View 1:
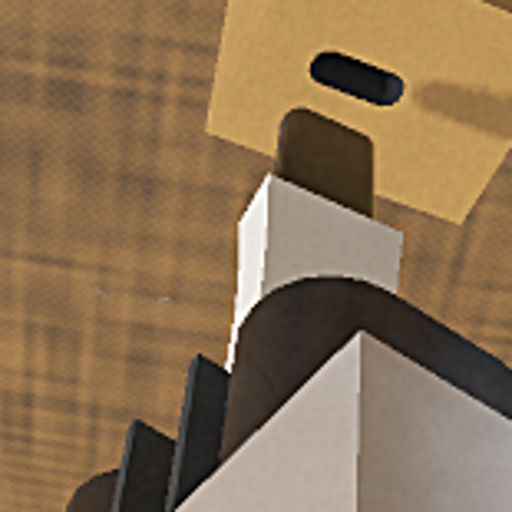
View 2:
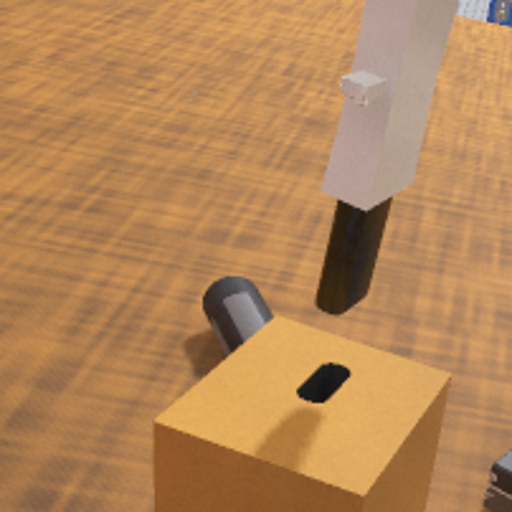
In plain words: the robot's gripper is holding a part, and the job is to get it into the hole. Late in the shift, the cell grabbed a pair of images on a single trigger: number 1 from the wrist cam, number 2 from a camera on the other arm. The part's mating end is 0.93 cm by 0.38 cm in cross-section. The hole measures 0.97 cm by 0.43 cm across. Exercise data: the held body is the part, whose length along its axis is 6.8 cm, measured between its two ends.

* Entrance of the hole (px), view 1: (357,78)
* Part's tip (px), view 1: (327,136)
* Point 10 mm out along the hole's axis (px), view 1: (354,140)
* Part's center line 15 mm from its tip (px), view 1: (321,228)
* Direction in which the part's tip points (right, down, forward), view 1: [0.01, -0.44, 0.90]
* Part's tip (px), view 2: (341,299)
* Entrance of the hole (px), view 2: (324,382)
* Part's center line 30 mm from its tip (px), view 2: (400,56)
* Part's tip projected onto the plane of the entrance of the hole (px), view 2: (333,372)
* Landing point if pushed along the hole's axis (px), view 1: (332,69)
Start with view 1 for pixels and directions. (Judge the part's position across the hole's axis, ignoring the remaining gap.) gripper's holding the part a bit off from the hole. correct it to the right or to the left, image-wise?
to the right
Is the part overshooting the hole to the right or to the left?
left
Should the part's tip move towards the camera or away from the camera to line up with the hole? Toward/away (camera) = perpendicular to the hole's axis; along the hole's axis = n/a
Away
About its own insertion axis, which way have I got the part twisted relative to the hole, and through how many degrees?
Clockwise, through 3 degrees.
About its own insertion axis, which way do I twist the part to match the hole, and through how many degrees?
Counterclockwise, through 3 degrees.
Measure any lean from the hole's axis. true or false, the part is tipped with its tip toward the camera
false
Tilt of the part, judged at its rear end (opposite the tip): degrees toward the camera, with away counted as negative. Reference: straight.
6°
